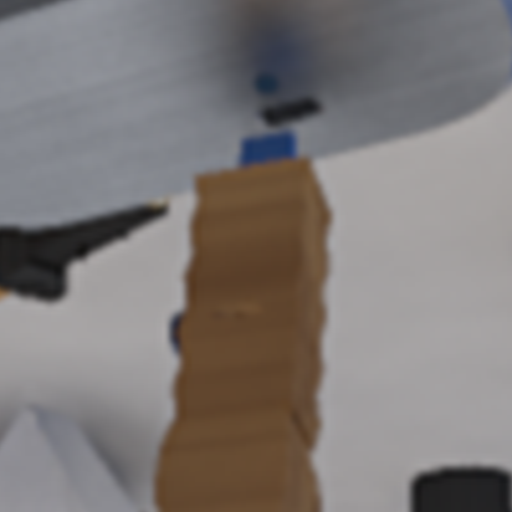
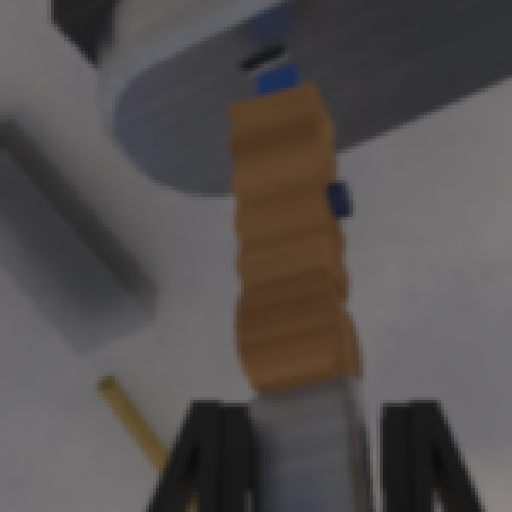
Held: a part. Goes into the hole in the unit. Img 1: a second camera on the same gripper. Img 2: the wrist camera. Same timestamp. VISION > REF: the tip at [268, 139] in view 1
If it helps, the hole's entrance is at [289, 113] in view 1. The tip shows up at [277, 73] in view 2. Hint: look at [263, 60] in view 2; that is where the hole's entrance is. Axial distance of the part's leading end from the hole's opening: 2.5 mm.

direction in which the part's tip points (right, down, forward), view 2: [-0.07, -0.87, 0.50]
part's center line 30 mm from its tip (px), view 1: [244, 450]
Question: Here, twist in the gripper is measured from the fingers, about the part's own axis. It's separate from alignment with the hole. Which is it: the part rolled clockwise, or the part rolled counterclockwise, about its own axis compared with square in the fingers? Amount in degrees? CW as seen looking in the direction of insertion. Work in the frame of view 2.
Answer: counterclockwise, 18°
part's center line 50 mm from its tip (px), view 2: [311, 493]
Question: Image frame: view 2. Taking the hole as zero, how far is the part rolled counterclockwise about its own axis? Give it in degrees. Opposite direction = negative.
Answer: -10
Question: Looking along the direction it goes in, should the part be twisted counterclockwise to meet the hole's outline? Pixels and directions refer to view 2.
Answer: Yes.
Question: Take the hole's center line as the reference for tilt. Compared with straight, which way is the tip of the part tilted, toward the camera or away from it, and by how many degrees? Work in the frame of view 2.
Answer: Toward the camera, 3°
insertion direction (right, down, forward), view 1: [0.10, -0.89, 0.44]
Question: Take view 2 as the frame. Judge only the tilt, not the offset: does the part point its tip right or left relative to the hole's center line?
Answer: right
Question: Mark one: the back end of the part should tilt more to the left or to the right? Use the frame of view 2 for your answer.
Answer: right
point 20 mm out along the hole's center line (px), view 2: [279, 201]
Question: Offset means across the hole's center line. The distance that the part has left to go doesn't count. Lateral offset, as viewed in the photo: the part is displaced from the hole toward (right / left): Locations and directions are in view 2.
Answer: Right
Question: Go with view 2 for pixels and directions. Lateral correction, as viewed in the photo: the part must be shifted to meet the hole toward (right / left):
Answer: Left
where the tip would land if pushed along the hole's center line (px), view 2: [275, 57]
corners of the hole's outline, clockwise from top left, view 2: [237, 64], [279, 44], [288, 56], [246, 75]
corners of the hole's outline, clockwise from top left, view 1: [255, 114], [313, 98], [323, 113], [265, 128]
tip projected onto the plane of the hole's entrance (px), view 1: [271, 115]
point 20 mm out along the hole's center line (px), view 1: [266, 319]
